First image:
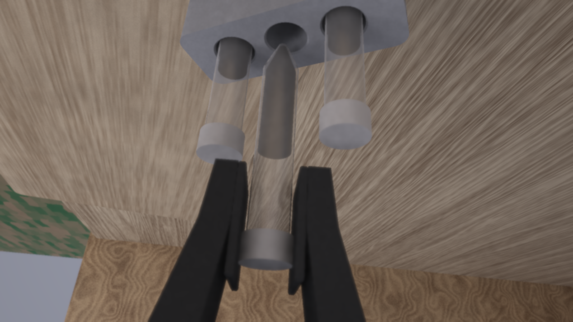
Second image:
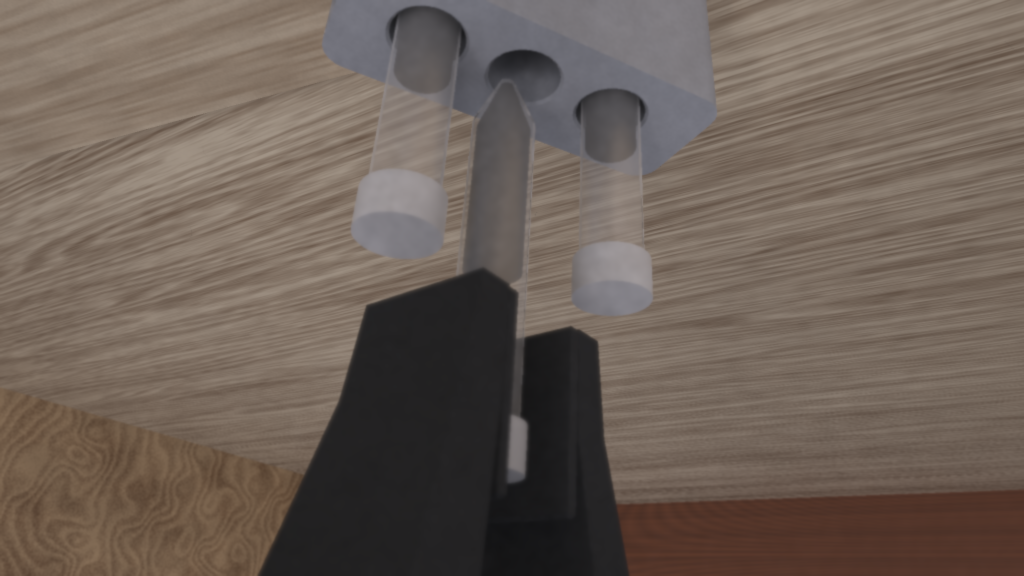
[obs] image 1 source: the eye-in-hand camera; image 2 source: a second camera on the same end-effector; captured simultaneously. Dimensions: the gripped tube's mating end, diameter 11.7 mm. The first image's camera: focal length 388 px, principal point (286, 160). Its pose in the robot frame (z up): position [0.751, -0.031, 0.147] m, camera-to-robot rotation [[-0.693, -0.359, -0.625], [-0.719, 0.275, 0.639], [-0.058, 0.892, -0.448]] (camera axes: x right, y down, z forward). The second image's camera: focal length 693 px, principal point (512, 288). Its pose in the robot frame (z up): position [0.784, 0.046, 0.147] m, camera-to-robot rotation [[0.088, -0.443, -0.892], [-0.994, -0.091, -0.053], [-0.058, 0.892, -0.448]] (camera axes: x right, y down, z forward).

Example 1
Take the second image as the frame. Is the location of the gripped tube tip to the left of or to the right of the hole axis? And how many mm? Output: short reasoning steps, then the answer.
Tip at (507, 83), hole at (524, 79)
Gap along the axis ≈ 0.2 mm
Pushed straight in, it lands at (507, 83)
Its miss has a component of 16.5 px to the left
Scale that way ≈ 5.27 px/mm
Offset = 16.5 / 5.27 = 3.1 mm
Answer: 3.1 mm left
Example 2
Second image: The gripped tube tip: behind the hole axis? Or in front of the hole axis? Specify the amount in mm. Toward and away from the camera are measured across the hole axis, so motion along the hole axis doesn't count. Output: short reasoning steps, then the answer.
The second image: tip at (507, 83), hole at (524, 79)
The first image: tip at (283, 46), hole at (286, 39)
Let g be the gap along the axis, d the offset away from the second image's camera, and s the offset to the right in the second image
s ≈ -3.1 mm
In the second image it looks 1.0 mm out along the axis: 0.73 g + 0.69 d + 0.01 s = 1.0
In the first image it looks -1.0 mm across the axis (right is positive): 0.76 d + 0.65 s = -1.0
Solving: g = 0.1 mm, d = 1.3 mm
Answer: 1.3 mm behind
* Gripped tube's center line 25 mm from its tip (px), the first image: (278, 107)
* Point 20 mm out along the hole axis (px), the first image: (282, 87)
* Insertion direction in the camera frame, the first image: [0.06, -0.89, 0.45]
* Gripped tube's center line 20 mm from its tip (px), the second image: (500, 169)
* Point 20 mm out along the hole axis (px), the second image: (518, 165)
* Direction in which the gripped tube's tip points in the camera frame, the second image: [0.06, -0.89, 0.45]
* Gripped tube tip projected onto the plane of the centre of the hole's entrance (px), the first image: (283, 46)
